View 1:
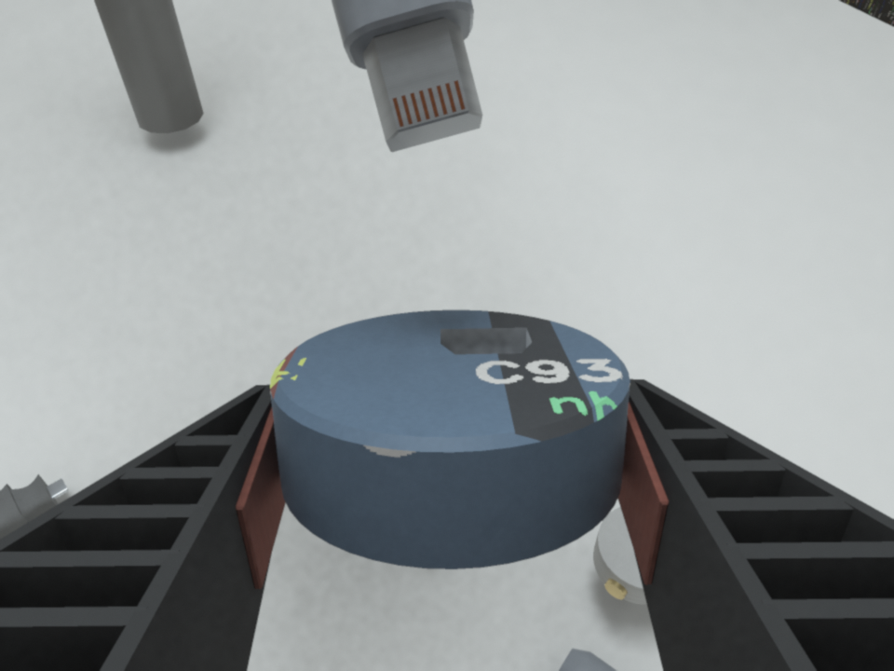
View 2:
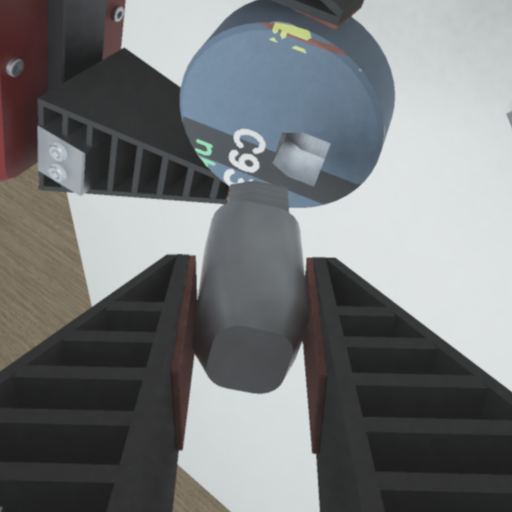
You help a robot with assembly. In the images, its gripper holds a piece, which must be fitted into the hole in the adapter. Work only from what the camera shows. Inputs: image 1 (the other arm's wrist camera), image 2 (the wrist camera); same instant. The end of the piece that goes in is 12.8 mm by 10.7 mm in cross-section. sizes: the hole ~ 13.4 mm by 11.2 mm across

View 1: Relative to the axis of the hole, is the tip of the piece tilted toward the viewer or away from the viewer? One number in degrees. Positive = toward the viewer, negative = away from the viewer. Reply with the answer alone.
15

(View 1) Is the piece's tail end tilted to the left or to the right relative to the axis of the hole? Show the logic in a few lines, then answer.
Tip at [434, 132]
10 mm back along its center line: [414, 54]
If it were straight, that would be at [433, 47]
The difference has a component of 19.5 px to the left
At about 7.93 px/mm, that's 19.5 / 7.93 = 2.5 mm
Its tail end leans asin(2.5 / 10) = 14° that way, so its tip points to the right
Answer: Left

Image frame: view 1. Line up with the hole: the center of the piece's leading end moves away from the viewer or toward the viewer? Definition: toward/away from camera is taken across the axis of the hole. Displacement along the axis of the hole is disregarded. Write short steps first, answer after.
View 1: tip at [434, 132], hole at [485, 340]
View 2: tip at [252, 209], hole at [299, 156]
Let g be the gap along the axis, d the offset away from view 1's camera, and s the offset to the right in view 1
s ≈ -6.7 mm
In view 1 it looks 26.8 mm out along the axis: 0.94 g + 0.34 d + 0.01 s = 26.8
In view 2 it looks -3.9 mm across the axis (right is positive): 1.0 d + 0.06 s = -3.9
Solving: g = 29.8 mm, d = -3.5 mm
Answer: Away

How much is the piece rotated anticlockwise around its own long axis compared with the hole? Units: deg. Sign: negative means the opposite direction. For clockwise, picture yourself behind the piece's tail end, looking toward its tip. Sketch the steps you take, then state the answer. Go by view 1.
Across its tip, its midline runs from [387, 145] to [482, 118]
Matched to the hole, that would run from [387, 145] to [483, 118]
So it's rolled about 1° anticlockwise
Answer: 1
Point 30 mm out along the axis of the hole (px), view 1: [486, 128]
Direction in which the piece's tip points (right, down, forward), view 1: [0.26, 0.96, 0.07]
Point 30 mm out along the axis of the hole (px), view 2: [259, 240]
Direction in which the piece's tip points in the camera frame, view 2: [0.02, -0.51, 0.86]
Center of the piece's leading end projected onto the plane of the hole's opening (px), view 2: [293, 128]
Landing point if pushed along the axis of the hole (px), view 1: [439, 349]
